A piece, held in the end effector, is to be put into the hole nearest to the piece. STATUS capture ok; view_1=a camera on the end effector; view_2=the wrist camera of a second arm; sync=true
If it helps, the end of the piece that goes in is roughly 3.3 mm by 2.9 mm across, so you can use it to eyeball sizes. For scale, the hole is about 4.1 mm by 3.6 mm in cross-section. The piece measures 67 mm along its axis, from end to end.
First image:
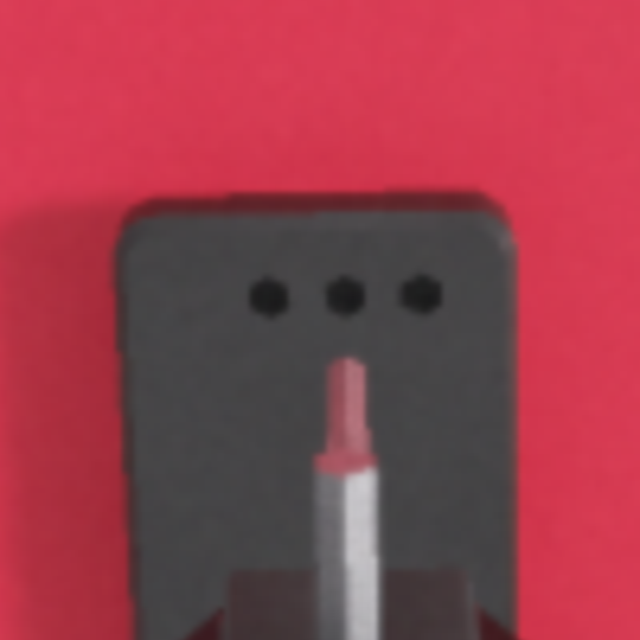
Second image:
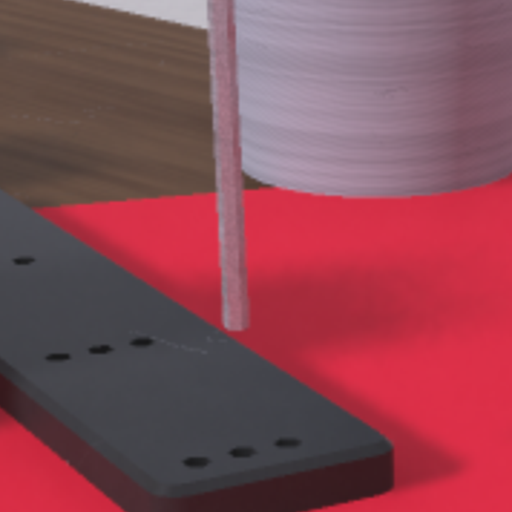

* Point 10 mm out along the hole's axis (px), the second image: [239, 382]
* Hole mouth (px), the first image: [345, 296]
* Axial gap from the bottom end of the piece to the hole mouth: 17 mm
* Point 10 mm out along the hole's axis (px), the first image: [346, 339]
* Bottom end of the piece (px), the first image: [346, 374]
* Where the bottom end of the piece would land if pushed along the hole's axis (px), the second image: [243, 452]
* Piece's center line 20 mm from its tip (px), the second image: [229, 178]
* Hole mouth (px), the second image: [243, 452]
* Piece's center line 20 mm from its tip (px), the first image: [348, 483]
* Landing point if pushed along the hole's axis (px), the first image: [344, 297]
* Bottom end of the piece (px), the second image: [236, 328]
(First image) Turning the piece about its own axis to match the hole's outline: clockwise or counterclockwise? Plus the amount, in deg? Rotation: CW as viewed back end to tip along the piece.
Unclear from this view: somewhere between 25° clockwise and 18° counterclockwise. A closer look or another angle would help.
